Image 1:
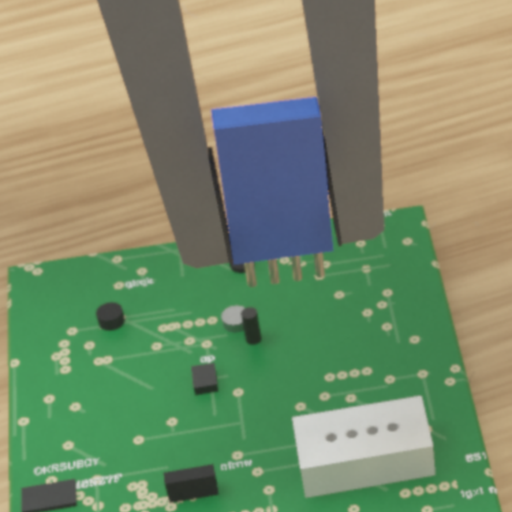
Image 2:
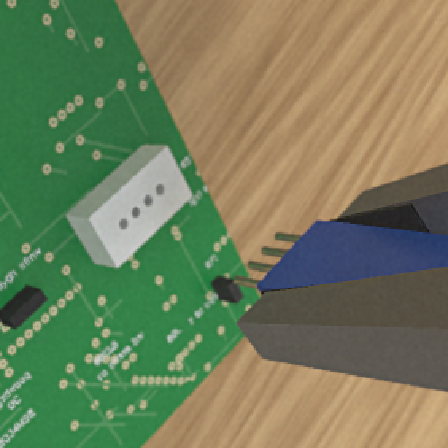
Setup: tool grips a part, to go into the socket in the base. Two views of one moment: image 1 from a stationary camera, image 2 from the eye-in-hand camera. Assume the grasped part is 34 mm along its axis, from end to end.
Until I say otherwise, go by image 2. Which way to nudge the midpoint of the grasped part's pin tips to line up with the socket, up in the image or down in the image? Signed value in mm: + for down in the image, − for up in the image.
-5.8

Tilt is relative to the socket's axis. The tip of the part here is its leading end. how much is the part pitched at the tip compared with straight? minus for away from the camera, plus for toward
+2°

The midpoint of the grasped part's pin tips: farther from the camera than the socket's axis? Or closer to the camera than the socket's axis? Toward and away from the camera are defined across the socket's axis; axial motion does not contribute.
Closer

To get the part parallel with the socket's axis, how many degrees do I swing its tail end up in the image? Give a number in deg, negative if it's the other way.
0

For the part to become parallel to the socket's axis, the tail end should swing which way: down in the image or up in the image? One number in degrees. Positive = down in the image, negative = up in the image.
0

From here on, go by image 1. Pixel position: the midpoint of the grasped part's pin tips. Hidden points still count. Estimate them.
x=286, y=279

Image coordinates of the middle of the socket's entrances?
x=362, y=431

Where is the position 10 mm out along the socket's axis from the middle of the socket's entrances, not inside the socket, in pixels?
x=357, y=391

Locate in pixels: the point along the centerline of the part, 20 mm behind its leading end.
x=274, y=183

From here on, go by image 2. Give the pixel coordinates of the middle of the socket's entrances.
x=142, y=206

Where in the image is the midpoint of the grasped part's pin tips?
x=257, y=257

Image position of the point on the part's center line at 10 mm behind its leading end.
x=309, y=266

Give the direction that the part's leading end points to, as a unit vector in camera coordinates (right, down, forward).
[-0.62, -0.20, 0.76]

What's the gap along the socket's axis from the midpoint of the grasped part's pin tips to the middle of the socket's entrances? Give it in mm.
37.4 mm

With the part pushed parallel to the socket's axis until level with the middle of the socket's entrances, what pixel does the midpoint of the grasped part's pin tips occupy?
x=111, y=233

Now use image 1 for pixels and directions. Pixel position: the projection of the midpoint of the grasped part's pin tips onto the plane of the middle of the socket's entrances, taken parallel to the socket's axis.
x=311, y=438
